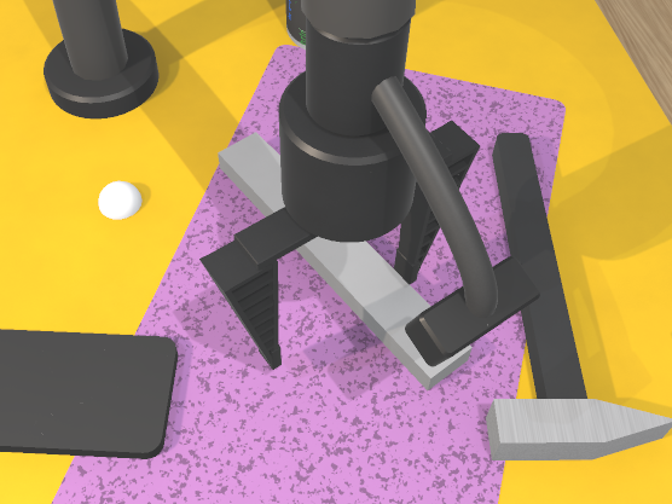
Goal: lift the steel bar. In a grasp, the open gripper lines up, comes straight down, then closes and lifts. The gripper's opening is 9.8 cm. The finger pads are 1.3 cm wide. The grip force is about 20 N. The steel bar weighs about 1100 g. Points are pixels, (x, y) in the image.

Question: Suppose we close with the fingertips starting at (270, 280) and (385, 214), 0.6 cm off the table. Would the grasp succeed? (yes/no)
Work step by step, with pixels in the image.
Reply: Way in: clear.
The fingers overlap it by 1.0 cm from their tips.
Width at the pads: 3.4 cm
Once gripped, the pads press on it head-on.
Weight: about 1100 g
Center of mass: (333, 248), 0.4 cm horizontally from the middle of where it's gripped
The pads can hold that.
Answer: yes
